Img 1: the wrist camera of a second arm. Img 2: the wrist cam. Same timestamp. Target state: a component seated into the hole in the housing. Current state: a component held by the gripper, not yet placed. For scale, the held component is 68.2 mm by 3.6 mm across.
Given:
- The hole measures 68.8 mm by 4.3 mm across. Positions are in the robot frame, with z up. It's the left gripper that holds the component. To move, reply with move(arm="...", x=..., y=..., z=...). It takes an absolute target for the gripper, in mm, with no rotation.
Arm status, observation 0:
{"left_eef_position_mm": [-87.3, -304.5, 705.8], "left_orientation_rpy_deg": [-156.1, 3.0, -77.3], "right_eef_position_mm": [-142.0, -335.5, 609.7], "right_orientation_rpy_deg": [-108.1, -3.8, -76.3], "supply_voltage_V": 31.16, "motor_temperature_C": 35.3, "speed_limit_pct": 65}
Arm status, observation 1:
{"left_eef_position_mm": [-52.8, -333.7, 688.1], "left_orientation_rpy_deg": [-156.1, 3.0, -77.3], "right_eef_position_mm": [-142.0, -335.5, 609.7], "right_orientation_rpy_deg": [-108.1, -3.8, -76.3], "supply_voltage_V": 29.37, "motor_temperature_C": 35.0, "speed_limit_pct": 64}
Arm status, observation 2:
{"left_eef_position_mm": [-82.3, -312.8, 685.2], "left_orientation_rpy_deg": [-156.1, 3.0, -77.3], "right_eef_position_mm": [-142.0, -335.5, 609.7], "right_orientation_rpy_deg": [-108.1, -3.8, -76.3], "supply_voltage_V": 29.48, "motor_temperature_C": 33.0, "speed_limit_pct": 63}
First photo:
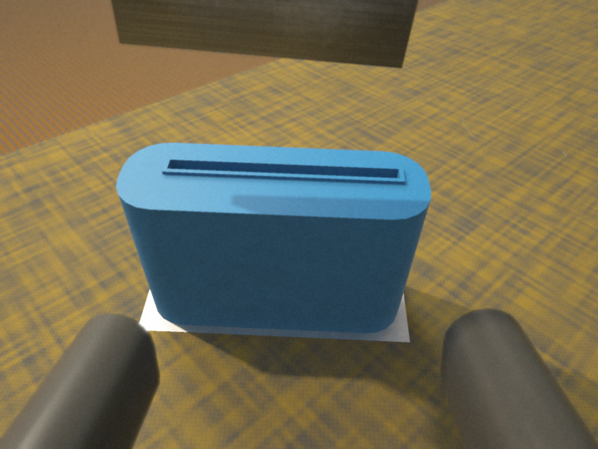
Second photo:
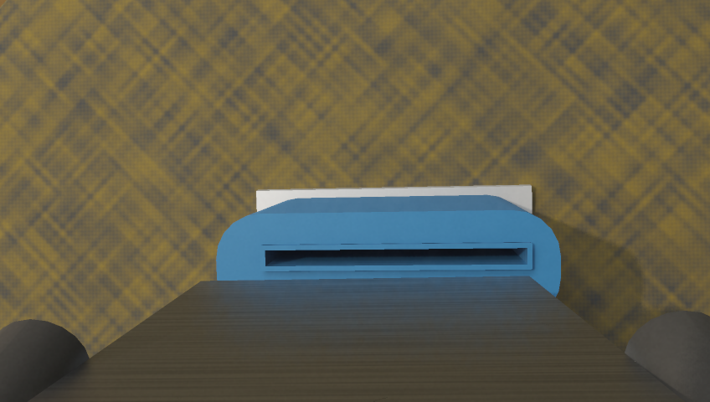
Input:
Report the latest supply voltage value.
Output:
29.48 V

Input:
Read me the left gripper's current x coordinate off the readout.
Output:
-82.3 mm

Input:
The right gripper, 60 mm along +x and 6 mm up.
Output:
move(arm="right", x=-82.0, y=-335.5, z=615.7)
